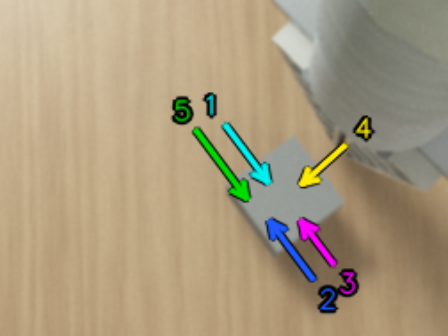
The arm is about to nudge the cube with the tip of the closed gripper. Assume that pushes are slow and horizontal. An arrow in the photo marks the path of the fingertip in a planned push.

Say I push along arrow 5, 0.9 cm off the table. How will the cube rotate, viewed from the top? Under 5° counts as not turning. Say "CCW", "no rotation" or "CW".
CCW
